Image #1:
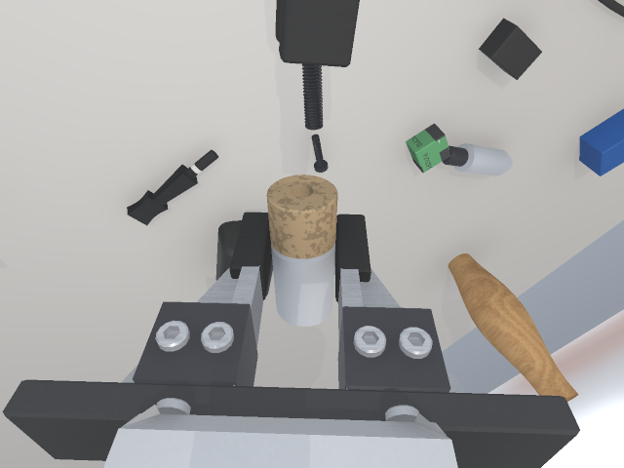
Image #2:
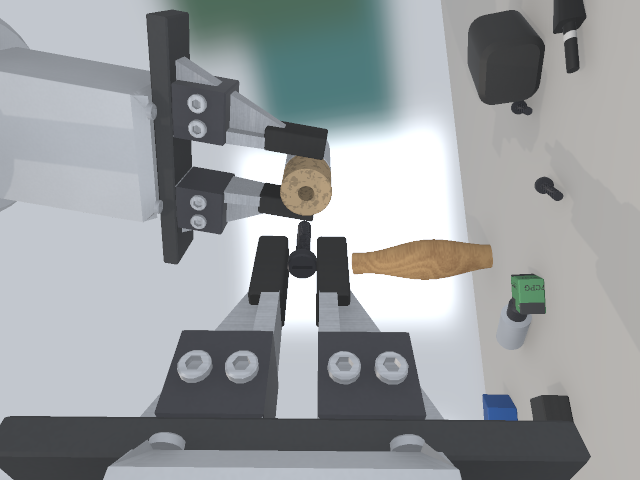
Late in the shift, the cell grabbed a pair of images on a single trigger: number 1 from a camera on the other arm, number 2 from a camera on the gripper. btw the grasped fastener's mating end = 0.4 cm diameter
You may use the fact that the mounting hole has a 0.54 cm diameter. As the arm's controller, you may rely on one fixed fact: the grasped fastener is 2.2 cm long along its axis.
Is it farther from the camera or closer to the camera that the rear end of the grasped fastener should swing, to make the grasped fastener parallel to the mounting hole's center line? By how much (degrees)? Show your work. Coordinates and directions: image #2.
If it were straight, the grasped fastener would be seen about 31° from end-on
It's seen about 29° from end-on
Its rear end leans 31 - 29 = 2° closer to the camera, so its tip points farther from the camera
Answer: 2° farther
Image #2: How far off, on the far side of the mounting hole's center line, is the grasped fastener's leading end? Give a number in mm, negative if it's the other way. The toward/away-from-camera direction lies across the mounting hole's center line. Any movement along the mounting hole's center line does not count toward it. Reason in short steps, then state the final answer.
Image #2: tip at x=304, y=226, mounting hole at x=306, y=193
Image #1: tip at x=314, y=126, mounting hole at x=302, y=191
Let g be the gap along the axis, d the offset away from image #2's camera, and s the offset to the right in image #2
s ≈ 0.2 mm
In image #2 it looks 9.7 mm out along the axis: 0.45 g + 0.89 d = 9.7
In image #1 it looks 13.8 mm out along the axis: 0.85 g + 0.01 d + 0.52 s = 13.8
Solving: g = 16.1 mm, d = 2.8 mm
Answer: +2.8
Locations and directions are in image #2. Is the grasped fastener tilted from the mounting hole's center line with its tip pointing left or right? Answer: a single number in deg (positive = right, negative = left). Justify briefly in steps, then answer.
Tip at x=304, y=226
20 mm back along its center line: x=302, y=264
If it were straight, that would be at x=301, y=266
The difference has a component of 0.5 px right
At about 3.9 px/mm, that's 0.5 / 3.9 = 0.1 mm
Its rear end leans asin(0.1 / 20) = 0° that way
Answer: 0
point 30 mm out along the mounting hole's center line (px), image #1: x=299, y=57
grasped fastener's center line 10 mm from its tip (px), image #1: x=312, y=78
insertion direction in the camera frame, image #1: [0.00, 0.79, 0.61]
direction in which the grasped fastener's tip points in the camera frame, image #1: [0.04, 0.79, 0.61]
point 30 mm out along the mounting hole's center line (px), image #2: x=302, y=244
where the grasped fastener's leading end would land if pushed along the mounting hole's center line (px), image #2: x=306, y=201
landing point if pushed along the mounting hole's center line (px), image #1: x=314, y=190
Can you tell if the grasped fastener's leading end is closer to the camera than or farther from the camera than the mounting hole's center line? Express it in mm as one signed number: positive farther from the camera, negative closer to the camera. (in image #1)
+0.3
